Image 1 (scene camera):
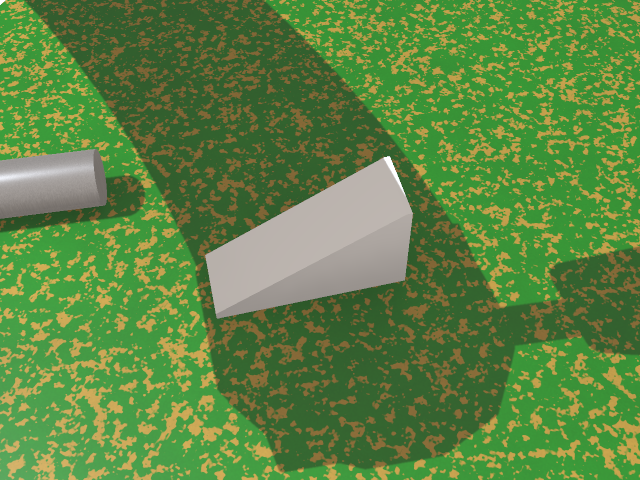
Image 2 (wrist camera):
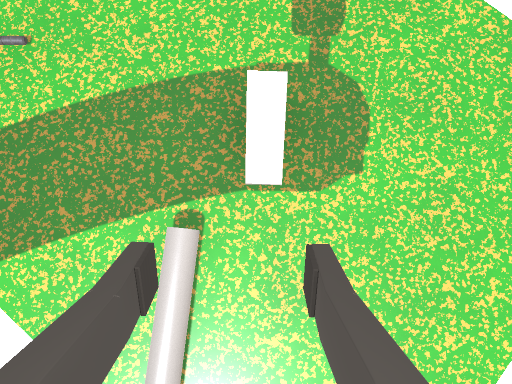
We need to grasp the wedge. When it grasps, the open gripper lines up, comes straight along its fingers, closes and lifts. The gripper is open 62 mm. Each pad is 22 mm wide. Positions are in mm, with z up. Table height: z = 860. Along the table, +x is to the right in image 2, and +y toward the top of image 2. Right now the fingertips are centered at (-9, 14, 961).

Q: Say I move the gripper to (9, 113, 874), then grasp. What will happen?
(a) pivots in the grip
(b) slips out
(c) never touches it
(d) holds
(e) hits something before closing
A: d

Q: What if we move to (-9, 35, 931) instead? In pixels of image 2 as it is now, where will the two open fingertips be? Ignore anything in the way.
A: (175, 221) and (295, 222)

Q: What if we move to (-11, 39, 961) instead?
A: (155, 206) and (299, 208)

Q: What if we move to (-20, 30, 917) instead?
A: (161, 230) and (272, 232)

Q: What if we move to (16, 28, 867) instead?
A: (232, 236) and (320, 237)
